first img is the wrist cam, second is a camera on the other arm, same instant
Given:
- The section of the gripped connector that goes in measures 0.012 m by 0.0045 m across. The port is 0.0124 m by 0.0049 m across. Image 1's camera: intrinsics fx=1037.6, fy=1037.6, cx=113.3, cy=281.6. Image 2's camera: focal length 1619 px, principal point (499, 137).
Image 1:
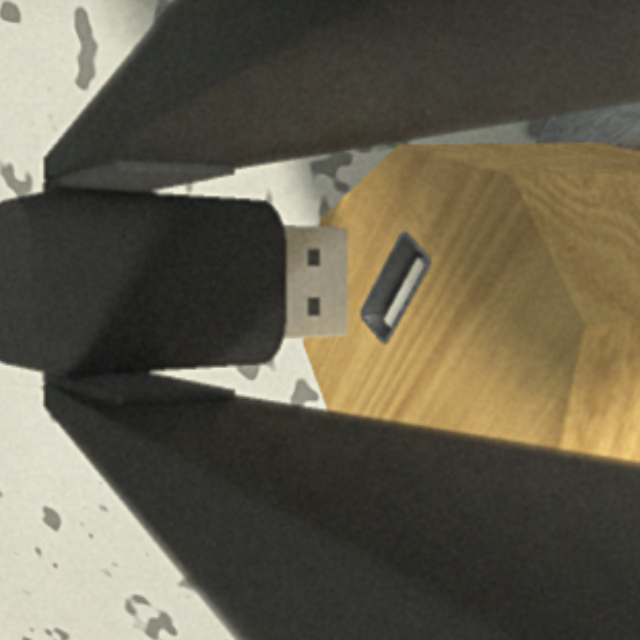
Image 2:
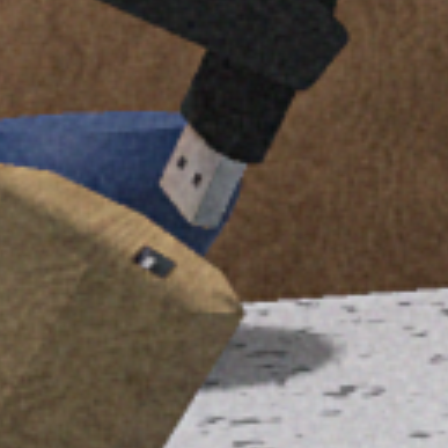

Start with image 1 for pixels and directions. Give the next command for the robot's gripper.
Tilt the gripped connector's rear end 3° toward the bottom of the picture and 10° to the far side, pivoting on its tip. Twist it 40° clockwise, as seen from its rear end. Move the gripped connector 0.14 cm toward the bottom of the picture and 0.15 cm to the far side. Then guide it straight in.
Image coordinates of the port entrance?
(394, 288)
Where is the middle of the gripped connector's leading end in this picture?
(333, 282)
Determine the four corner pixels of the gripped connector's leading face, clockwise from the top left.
(318, 229), (348, 227), (348, 336), (318, 334)
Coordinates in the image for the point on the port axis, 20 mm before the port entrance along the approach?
(254, 301)
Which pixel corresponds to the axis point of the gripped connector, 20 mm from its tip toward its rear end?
(200, 282)
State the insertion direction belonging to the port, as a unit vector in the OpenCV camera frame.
[0.89, -0.07, 0.45]
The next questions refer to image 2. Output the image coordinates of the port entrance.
(154, 262)
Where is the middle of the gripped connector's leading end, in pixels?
(186, 206)
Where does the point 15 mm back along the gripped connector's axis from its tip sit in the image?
(228, 119)
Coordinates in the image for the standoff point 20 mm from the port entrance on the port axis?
(223, 149)
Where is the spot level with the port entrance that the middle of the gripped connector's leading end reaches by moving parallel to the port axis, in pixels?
(151, 264)
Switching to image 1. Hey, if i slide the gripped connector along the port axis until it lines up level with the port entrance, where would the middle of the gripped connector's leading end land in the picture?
(401, 276)
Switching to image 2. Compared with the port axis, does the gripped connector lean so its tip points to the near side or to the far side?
Far side
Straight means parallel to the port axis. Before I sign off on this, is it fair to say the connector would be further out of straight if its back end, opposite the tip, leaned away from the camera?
No
